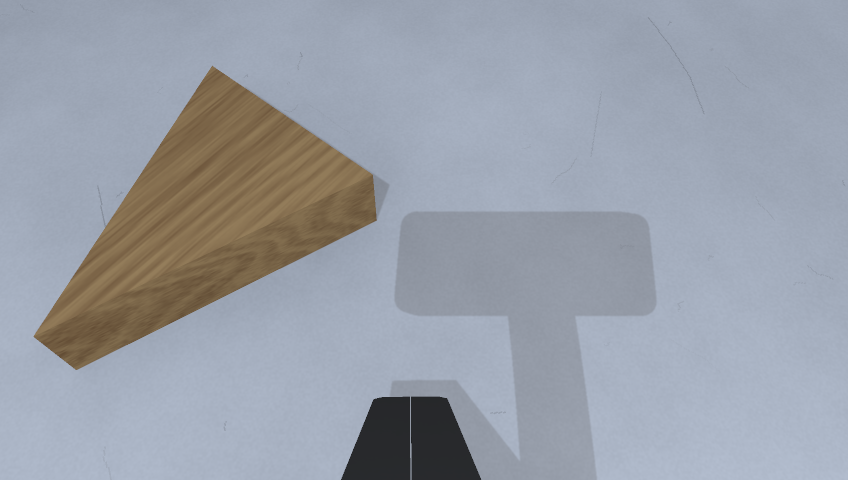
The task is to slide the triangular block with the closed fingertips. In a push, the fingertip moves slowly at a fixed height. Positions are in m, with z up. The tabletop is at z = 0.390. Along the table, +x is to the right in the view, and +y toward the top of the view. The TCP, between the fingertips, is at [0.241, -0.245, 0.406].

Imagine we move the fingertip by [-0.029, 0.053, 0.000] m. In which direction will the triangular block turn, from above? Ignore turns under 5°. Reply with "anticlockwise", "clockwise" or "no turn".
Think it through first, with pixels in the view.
The push goes from [410, 406] to [286, 180].
In the view, it goes mostly up.
The center of mass is at [224, 205]. Projected to the push's height, it's at [218, 192].
The push's line passes right of the center of mass.
Pushing up, right of the center of mass, turns it counterclockwise.
Answer: anticlockwise

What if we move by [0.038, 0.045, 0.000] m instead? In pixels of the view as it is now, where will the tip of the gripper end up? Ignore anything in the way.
[578, 213]

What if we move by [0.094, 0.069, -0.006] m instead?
[782, 148]

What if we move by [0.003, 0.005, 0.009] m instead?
[428, 367]
